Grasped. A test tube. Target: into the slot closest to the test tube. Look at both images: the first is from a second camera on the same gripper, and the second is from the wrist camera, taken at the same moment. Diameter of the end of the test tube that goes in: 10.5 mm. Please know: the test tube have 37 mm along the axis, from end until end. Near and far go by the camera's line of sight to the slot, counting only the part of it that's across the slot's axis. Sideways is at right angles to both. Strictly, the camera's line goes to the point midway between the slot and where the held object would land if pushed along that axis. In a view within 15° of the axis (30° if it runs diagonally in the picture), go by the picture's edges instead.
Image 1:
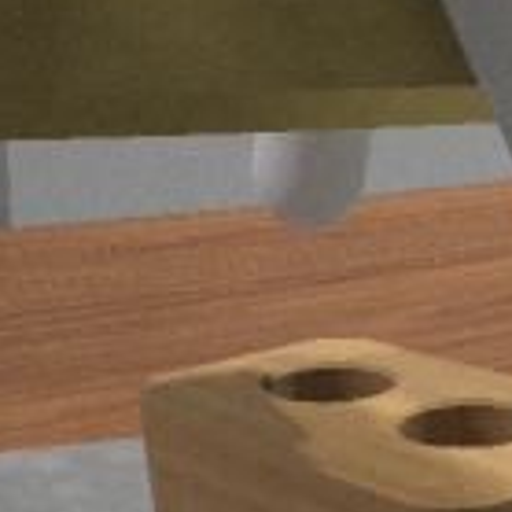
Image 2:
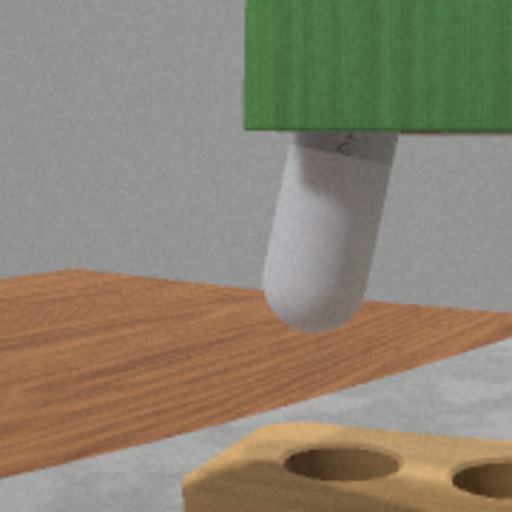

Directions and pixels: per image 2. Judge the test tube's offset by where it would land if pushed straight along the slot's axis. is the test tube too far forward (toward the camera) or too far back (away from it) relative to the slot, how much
too far back, 3 mm
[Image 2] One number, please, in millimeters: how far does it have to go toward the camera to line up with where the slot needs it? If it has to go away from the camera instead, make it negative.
+3 mm
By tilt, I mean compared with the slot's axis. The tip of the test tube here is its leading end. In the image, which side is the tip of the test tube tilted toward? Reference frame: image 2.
Left
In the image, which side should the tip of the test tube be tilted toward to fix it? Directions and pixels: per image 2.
Right
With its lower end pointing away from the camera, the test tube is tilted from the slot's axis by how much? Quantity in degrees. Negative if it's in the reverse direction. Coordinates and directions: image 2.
-2
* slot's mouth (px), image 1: (330, 380)
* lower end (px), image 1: (300, 226)
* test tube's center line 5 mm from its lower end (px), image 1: (308, 171)
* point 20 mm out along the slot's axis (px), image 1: (317, 151)
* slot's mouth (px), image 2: (341, 460)
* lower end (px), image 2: (304, 330)
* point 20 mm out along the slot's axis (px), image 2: (345, 264)
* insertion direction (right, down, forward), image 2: [-0.01, 1.00, -0.01]
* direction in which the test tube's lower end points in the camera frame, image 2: [-0.20, 0.98, -0.04]
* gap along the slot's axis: 1.3 cm
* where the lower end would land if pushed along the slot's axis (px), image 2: (302, 450)
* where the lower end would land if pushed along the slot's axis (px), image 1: (310, 367)
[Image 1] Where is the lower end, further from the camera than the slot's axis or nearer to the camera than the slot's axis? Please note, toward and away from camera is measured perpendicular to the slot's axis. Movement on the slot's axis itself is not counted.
further
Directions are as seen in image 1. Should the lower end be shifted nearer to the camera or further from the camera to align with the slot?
nearer
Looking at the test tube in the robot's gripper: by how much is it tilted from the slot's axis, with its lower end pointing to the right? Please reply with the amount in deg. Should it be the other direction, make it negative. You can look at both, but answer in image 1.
-10
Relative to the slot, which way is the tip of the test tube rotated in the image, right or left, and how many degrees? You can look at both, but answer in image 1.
Left, 10 degrees
